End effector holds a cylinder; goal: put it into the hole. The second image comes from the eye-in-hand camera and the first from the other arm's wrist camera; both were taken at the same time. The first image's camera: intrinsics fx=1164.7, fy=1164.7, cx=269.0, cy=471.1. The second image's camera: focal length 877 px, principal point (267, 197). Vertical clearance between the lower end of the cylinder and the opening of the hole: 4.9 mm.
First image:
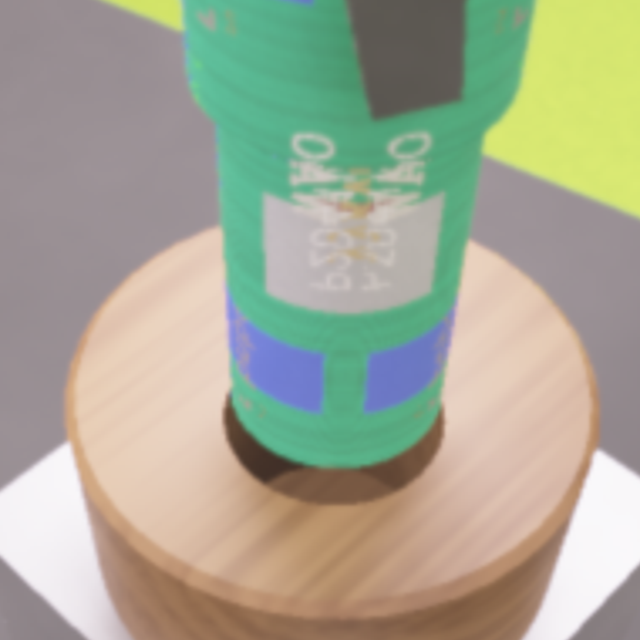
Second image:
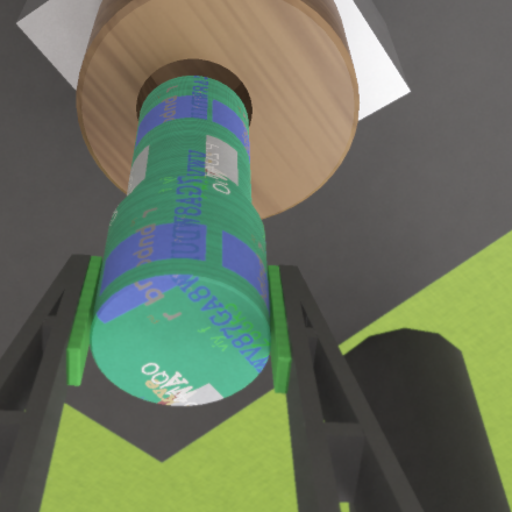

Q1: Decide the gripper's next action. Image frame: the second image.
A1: It's lined up and straight, so slide it straight in.
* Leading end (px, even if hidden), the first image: (335, 392)
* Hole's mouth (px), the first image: (333, 414)
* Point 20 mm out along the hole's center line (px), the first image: (339, 316)
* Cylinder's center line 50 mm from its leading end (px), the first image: (352, 81)
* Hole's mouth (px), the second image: (194, 111)
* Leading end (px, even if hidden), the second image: (194, 120)
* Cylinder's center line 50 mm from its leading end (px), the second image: (187, 233)
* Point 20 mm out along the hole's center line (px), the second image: (192, 150)
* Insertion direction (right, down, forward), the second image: [-0.04, -0.58, 0.82]
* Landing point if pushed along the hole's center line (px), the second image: (194, 111)
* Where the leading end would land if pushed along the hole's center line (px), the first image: (334, 414)
